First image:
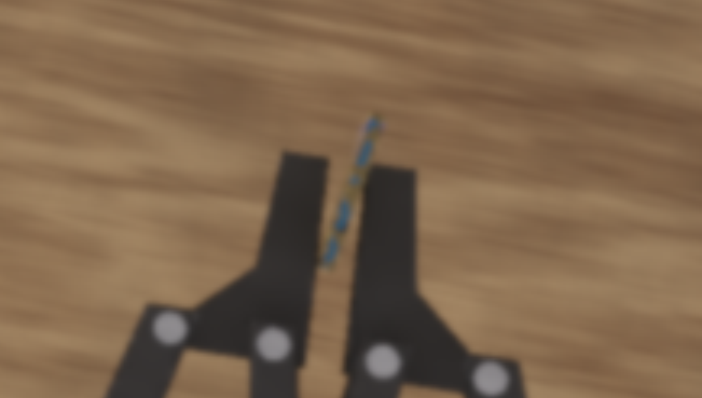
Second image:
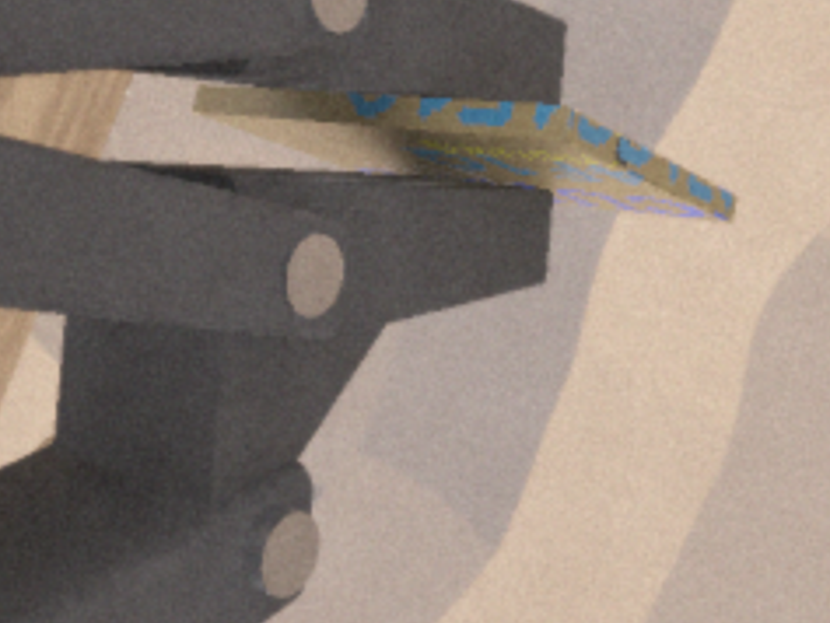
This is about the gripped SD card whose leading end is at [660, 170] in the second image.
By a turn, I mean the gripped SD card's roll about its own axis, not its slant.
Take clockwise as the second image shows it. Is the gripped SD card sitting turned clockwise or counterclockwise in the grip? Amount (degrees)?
11.4° clockwise

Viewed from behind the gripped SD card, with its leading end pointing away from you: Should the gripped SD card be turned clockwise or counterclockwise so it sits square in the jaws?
clockwise

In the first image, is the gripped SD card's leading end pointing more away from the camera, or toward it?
toward

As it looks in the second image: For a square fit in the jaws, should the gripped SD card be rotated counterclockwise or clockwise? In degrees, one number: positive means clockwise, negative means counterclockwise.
-11.4
